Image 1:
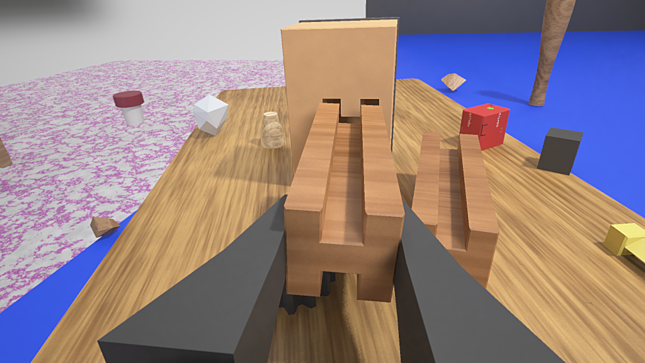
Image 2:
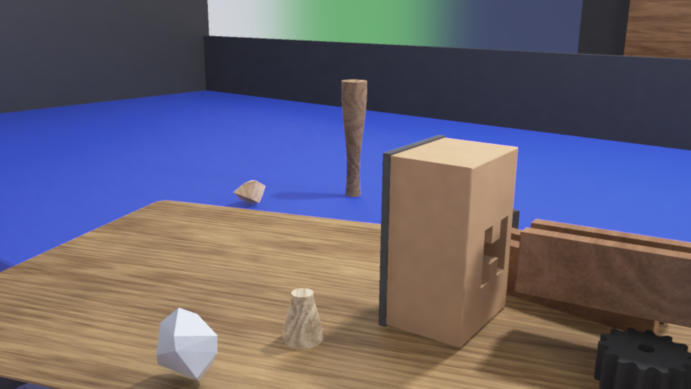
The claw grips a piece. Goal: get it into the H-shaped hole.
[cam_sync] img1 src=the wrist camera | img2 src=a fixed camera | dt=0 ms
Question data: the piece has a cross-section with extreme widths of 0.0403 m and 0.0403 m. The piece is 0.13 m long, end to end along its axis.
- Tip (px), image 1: (348, 133)
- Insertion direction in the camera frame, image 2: [-0.82, -0.16, 0.55]
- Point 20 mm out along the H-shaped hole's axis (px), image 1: (346, 135)
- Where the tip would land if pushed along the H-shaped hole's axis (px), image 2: (495, 247)
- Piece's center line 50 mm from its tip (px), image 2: (604, 268)
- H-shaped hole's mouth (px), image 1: (350, 126)

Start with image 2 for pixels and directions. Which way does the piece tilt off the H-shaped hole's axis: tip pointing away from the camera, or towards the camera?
Towards

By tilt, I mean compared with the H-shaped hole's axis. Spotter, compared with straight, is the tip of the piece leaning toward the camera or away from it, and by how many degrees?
Toward the camera, 5.6°

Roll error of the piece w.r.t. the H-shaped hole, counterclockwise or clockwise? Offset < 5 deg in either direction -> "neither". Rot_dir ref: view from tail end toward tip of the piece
neither
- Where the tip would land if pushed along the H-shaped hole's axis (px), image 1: (352, 123)
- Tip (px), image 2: (524, 253)
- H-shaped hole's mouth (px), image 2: (494, 251)
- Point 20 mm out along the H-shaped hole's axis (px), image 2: (523, 257)

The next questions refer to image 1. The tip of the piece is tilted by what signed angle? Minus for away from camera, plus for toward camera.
-2.1°

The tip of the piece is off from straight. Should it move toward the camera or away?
toward
